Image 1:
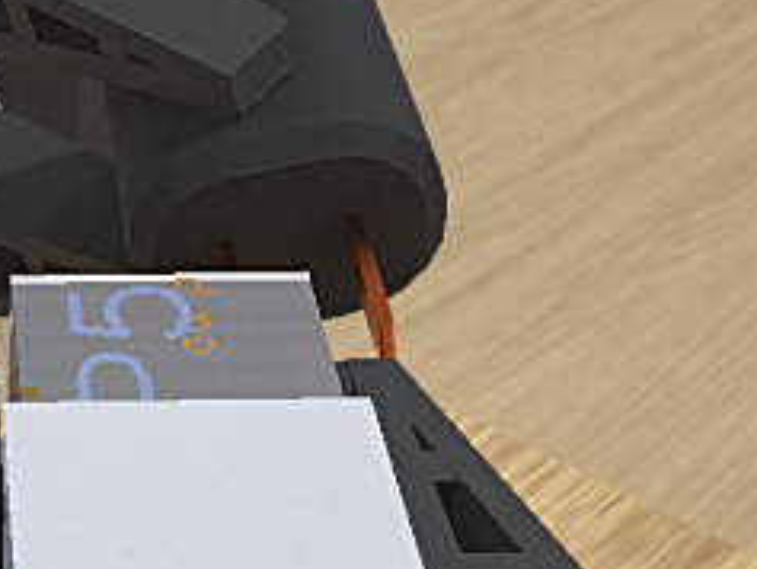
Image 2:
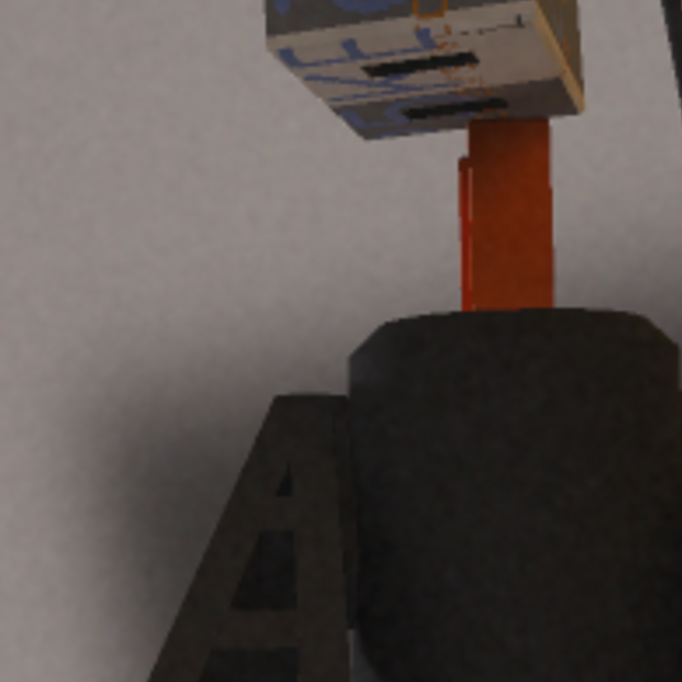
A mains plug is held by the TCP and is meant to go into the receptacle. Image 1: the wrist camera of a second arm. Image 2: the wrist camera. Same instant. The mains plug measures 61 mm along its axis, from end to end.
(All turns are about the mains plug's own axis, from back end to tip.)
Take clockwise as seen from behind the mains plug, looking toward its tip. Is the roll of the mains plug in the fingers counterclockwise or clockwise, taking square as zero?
Counterclockwise

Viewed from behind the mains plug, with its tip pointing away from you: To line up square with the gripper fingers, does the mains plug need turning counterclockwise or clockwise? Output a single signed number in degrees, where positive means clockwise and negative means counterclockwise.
3

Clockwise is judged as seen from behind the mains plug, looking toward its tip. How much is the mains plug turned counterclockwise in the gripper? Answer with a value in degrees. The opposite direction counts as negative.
3
